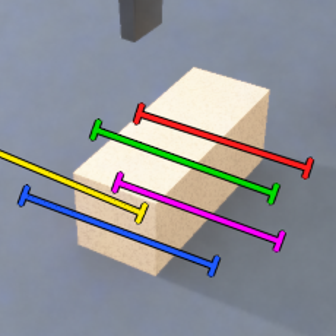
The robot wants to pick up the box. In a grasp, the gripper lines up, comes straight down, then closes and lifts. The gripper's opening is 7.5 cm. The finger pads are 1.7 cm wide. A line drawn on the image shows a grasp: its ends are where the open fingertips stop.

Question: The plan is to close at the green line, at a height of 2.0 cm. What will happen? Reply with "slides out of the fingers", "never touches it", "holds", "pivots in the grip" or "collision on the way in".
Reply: holds
